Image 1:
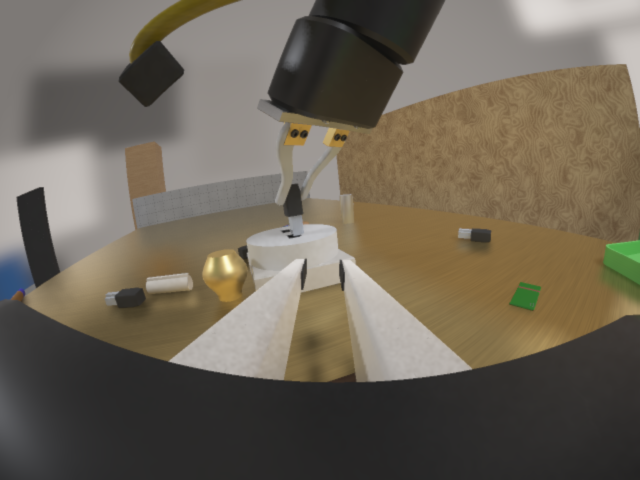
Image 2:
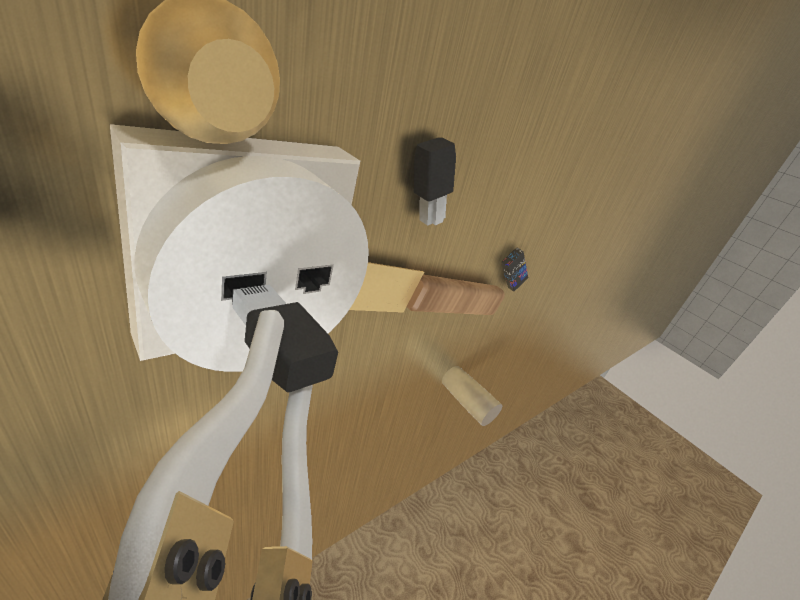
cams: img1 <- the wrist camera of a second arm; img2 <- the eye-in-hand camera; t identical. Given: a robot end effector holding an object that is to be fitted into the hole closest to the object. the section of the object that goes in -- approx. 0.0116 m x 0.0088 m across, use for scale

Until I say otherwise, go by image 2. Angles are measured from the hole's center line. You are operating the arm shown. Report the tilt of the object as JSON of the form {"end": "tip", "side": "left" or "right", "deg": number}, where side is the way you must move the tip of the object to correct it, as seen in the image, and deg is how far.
{"end": "tip", "side": "right", "deg": 3}

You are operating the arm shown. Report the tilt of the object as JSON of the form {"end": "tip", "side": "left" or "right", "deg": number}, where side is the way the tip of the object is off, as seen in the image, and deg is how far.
{"end": "tip", "side": "left", "deg": 3}

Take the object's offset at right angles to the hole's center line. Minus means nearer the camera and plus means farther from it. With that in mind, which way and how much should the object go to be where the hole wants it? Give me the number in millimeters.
-4 mm
